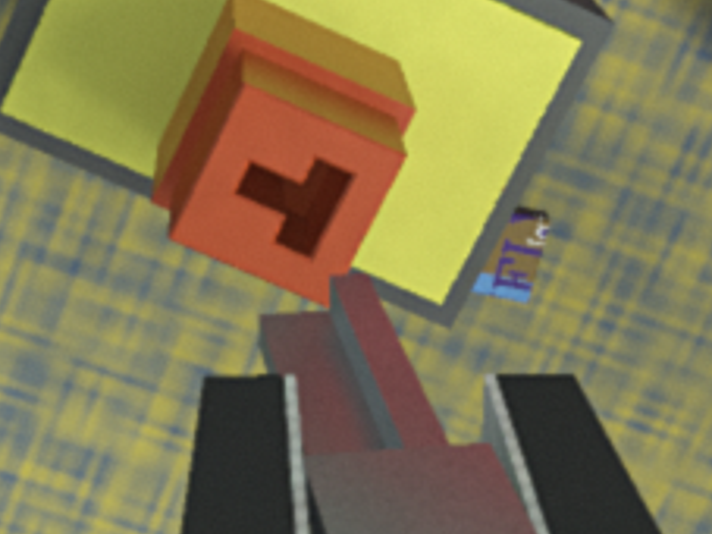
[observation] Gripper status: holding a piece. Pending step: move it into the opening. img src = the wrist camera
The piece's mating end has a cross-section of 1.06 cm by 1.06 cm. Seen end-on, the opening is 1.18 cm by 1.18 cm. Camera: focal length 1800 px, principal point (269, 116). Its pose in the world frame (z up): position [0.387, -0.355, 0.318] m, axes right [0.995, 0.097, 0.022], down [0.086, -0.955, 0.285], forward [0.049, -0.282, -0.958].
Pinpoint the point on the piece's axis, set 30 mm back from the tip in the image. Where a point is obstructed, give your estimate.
(377, 491)
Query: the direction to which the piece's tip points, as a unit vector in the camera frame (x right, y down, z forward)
[-0.15, -0.34, 0.93]
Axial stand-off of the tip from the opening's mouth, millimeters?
43 mm
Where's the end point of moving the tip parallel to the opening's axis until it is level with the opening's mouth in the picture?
(296, 184)
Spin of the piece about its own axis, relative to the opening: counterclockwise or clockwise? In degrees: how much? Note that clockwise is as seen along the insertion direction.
counterclockwise, 25°
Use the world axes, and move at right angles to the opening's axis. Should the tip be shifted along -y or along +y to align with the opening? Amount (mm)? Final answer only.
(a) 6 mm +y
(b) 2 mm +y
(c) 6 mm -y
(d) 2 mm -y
d
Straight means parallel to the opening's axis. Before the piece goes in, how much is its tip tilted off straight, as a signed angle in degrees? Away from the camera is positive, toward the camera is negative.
-4°
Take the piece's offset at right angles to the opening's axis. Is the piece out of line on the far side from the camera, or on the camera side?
On the camera side, 2 mm.
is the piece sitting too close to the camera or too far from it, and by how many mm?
too close to the camera, 2 mm
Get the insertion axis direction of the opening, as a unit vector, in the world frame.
[0.00, 0.00, -1.00]
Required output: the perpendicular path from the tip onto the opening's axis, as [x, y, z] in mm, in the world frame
[-0.9, -1.9, 0.0]
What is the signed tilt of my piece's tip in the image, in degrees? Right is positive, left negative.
-7°
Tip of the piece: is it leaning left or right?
Left.
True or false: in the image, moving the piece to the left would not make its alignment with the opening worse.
True
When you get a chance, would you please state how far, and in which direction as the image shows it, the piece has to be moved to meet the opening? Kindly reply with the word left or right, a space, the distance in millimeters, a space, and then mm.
left 1 mm
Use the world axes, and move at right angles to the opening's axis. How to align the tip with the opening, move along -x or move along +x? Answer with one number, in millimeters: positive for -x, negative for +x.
+1
